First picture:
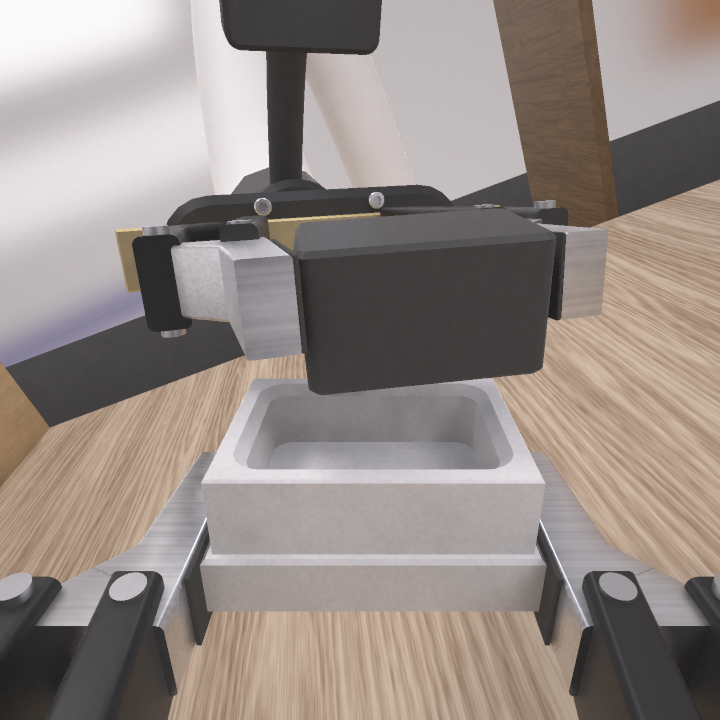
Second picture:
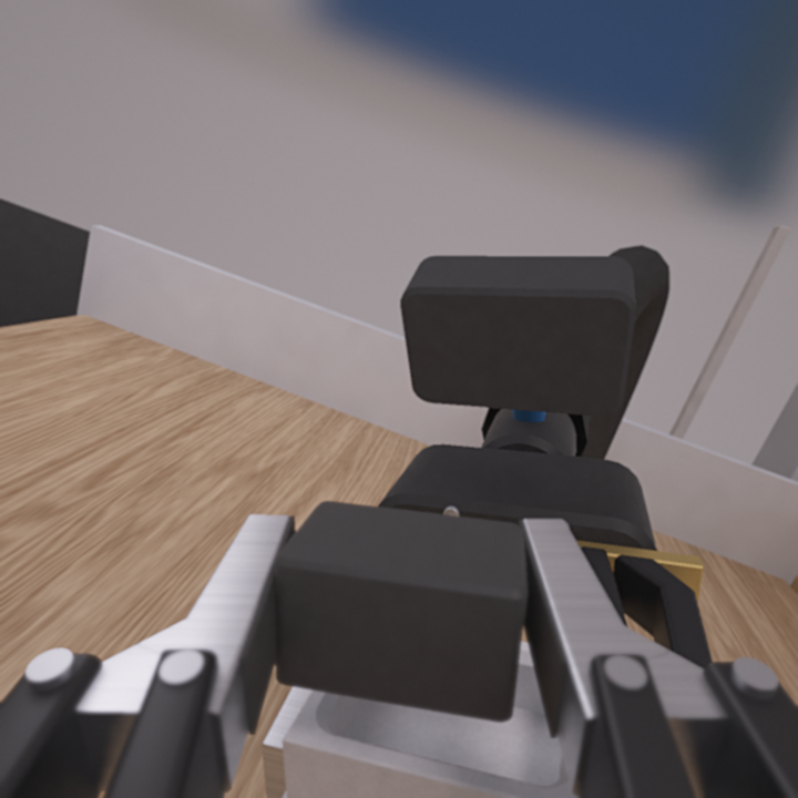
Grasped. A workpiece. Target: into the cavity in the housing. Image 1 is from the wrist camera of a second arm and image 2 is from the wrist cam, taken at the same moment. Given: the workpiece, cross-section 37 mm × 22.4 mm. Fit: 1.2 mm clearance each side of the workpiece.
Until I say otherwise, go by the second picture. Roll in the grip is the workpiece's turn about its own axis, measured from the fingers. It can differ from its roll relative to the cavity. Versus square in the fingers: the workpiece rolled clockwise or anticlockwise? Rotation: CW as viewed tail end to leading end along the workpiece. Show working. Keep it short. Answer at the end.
Across its leading end, its midline runs from [301, 641] to [507, 674]
Square in the fingers, that would run from [297, 652] to [505, 662]
So it's rolled about 9° clockwise
Answer: clockwise
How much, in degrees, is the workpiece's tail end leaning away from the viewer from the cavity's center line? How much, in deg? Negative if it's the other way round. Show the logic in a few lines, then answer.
If it were straight, the workpiece would be seen about 50° from end-on
It's seen about 51° from end-on
Its tail end leans 51 - 50 = 1° away from the viewer, so its leading end points toward the viewer
Answer: +1
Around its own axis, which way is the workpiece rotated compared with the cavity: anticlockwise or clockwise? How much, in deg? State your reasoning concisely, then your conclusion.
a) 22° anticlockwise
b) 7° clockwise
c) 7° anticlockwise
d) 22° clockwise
Across its leading end, its midline runs from [301, 641] to [507, 674]
Matched to the cavity, that would run from [306, 633] to [506, 683]
So it's rolled about 7° anticlockwise
Answer: c
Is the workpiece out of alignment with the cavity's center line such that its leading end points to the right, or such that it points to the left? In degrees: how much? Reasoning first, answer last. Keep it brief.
Leading end at [401, 657]
20 mm back along its center line: [407, 550]
If it were straight, that would be at [400, 552]
The difference has a component of 7.5 px to the right
At about 6.24 px/mm, that's 7.5 / 6.24 = 1.2 mm
Its tail end leans asin(1.2 / 20) = 3° that way, so its leading end points to the left
Answer: 3° left
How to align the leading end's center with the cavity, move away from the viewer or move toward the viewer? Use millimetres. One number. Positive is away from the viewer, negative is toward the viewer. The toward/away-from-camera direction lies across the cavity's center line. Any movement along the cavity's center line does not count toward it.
+3.0
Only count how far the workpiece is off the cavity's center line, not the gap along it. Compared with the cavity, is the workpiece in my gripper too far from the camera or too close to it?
It's too close to the camera.
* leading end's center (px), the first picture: [416, 355]
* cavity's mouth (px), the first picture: [373, 420]
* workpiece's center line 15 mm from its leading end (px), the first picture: [414, 271]
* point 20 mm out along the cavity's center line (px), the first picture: [373, 307]
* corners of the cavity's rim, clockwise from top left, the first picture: [271, 387], [475, 387], [505, 462], [240, 462]
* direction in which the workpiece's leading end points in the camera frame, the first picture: [0.05, 0.90, 0.43]
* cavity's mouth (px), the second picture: [450, 691]
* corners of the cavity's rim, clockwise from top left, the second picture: [370, 627], [566, 664], [561, 781], [319, 722]
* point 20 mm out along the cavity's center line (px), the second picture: [451, 594]
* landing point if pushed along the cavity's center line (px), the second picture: [402, 704]
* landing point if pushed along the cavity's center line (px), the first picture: [414, 405]
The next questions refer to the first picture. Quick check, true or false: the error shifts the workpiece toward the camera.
False
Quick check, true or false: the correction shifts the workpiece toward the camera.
True
